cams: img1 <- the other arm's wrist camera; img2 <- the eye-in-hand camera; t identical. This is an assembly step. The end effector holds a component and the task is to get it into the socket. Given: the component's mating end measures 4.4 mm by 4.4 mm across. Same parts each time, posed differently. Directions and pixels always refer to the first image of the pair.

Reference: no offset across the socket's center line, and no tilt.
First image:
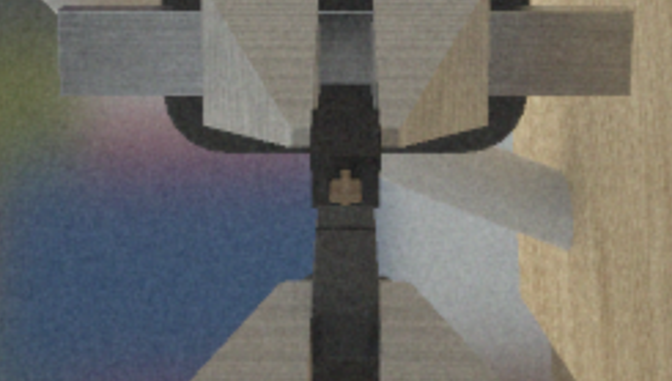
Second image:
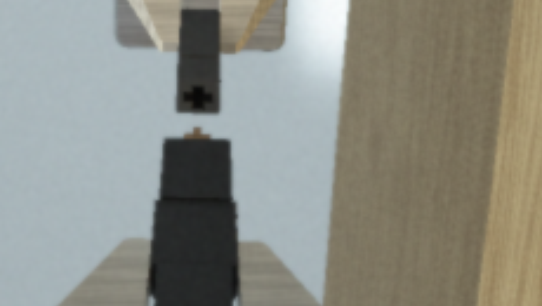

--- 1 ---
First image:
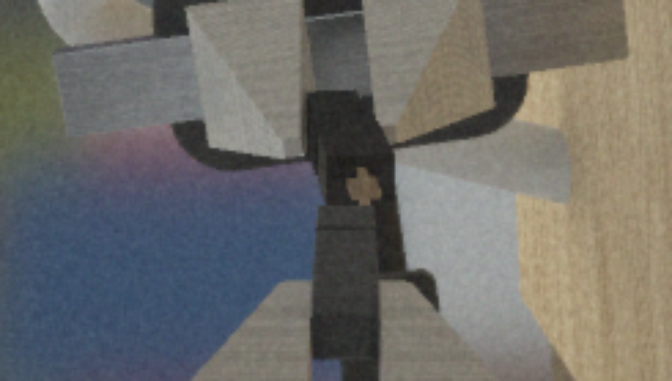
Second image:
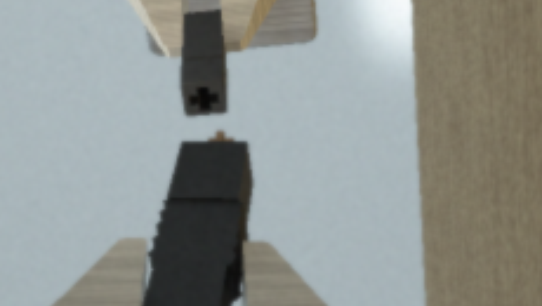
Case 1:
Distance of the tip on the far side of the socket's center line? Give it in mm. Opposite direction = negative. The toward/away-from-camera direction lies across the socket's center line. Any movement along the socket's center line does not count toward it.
0

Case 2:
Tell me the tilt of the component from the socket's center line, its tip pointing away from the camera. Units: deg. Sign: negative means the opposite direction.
-2.2

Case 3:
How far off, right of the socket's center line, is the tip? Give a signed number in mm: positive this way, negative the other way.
+3

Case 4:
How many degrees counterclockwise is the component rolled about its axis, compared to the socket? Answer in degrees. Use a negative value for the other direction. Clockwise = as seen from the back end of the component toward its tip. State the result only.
+0.7

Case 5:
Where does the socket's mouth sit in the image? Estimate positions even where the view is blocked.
[345, 230]

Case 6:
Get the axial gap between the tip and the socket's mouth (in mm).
11 mm

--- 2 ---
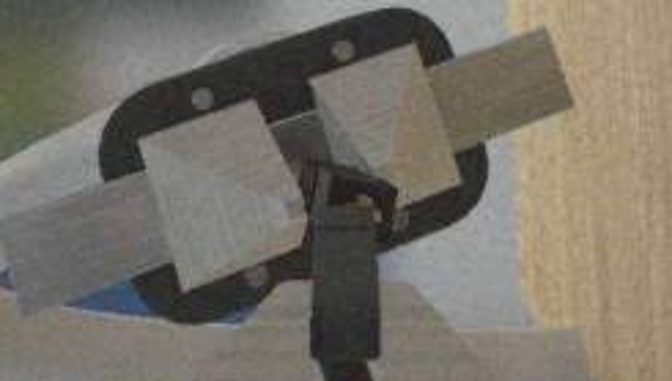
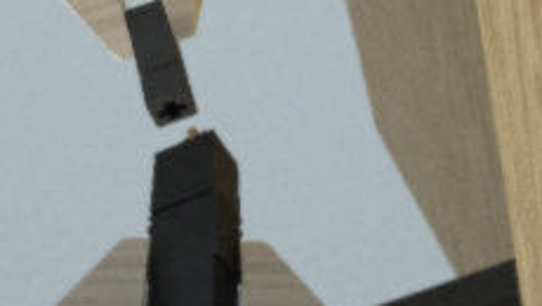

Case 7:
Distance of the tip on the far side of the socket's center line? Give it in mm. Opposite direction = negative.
+2

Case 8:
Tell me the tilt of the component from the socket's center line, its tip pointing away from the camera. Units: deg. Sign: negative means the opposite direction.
-17.4

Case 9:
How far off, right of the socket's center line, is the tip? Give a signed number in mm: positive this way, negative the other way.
+3

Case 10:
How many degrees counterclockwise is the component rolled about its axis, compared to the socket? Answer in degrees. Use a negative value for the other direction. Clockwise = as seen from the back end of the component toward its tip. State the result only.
+13.3

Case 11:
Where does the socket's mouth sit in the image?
[345, 230]

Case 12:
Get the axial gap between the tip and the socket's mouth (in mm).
8 mm

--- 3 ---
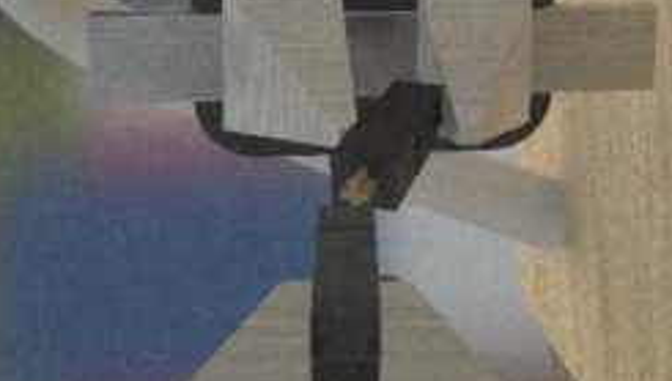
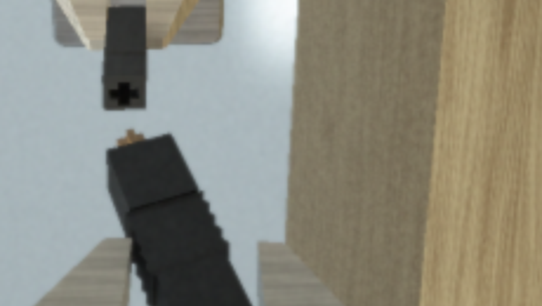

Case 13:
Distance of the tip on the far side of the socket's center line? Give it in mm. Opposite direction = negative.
+1

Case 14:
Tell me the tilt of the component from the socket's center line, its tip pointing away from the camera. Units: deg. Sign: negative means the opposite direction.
+1.3

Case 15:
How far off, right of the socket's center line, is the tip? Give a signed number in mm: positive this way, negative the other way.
+1

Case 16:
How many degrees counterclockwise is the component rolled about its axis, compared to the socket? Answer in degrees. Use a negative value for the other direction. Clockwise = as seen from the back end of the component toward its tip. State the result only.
0.0

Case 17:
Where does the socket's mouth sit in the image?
[345, 230]

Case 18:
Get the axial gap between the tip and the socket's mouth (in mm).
13 mm

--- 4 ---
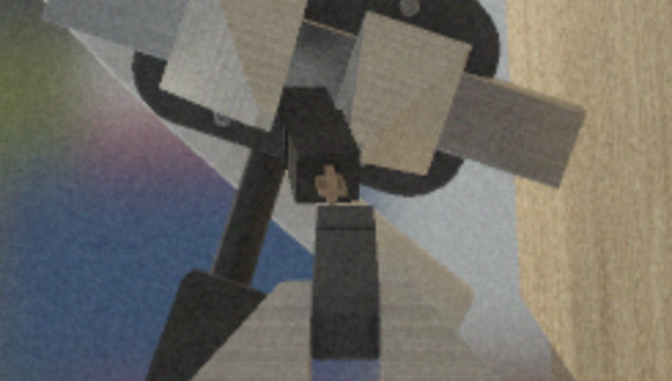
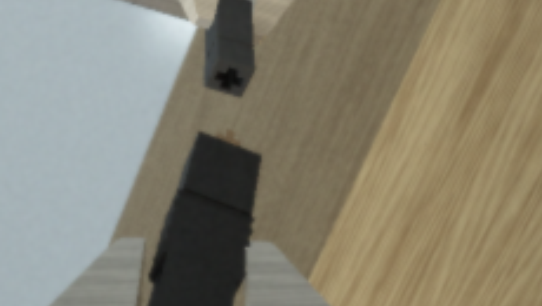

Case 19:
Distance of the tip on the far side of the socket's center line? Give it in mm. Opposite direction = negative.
+4

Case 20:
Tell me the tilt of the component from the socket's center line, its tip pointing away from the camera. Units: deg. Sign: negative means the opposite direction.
-0.4

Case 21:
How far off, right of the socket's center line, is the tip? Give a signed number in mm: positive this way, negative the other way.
-2

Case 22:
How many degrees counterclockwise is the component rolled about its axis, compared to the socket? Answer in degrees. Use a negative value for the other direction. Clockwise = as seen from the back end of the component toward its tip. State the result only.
+2.4

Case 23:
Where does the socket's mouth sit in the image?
[345, 230]

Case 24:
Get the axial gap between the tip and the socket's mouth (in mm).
20 mm
